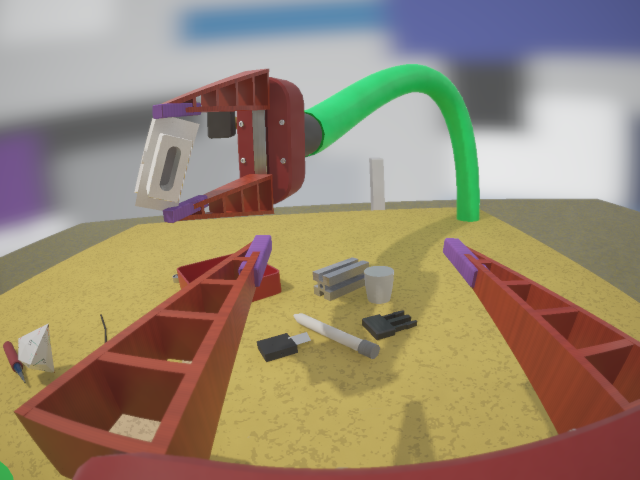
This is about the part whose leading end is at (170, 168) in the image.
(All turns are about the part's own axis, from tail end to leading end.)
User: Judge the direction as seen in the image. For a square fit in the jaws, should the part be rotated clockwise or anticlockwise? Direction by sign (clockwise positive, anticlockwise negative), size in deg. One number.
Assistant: -20
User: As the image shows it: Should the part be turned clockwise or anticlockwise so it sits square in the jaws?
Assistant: anticlockwise
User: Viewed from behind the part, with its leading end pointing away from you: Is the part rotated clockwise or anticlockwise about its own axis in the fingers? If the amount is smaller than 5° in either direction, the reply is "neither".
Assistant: anticlockwise
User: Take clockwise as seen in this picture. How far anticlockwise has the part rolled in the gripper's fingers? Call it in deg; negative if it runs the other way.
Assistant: -20
